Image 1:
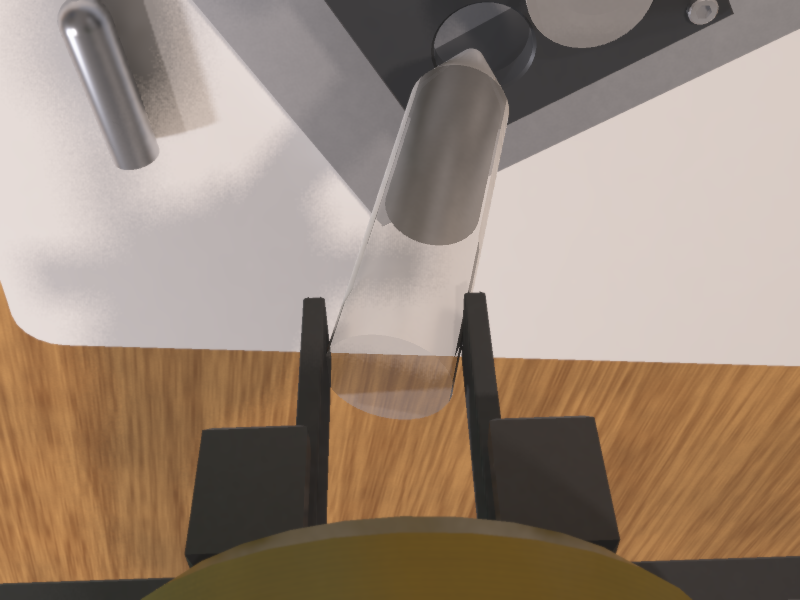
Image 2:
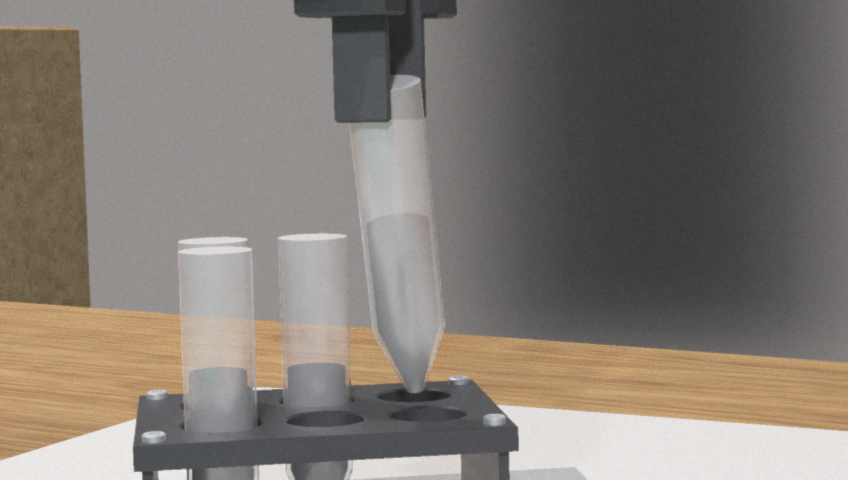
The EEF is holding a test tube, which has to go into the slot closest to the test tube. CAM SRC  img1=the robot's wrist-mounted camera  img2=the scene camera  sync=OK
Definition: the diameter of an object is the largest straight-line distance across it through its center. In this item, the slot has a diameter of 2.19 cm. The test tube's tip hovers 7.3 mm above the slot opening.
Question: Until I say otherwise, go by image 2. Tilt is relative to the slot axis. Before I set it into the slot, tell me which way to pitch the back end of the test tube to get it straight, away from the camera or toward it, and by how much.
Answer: Away from the camera by 12°
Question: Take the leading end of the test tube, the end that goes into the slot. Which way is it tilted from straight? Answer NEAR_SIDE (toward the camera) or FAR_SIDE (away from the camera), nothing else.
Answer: FAR_SIDE
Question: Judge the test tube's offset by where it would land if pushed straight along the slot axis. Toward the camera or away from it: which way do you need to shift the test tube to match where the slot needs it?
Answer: Away
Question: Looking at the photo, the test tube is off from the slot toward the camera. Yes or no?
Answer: Yes
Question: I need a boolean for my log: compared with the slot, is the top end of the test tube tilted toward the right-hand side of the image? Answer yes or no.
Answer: no
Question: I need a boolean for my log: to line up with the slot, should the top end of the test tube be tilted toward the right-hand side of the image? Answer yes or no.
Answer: yes
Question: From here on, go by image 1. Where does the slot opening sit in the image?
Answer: (483, 49)
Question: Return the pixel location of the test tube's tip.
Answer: (472, 58)
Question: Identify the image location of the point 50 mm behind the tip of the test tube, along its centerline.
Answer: (430, 214)
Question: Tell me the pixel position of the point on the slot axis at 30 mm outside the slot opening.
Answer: (497, 131)
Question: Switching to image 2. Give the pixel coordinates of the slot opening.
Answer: (428, 413)
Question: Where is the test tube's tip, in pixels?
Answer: (415, 389)
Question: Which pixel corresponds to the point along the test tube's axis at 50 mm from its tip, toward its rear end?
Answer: (397, 218)
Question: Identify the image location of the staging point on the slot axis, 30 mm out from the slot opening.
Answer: (425, 307)
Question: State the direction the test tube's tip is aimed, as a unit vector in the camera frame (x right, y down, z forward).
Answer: [0.10, 0.95, 0.30]
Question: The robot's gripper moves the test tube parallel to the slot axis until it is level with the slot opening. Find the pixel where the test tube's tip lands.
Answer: (416, 415)
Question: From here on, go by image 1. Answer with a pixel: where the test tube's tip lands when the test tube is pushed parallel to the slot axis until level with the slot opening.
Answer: (469, 40)
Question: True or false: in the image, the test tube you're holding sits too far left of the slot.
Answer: True
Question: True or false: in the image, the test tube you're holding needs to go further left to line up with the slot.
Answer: False
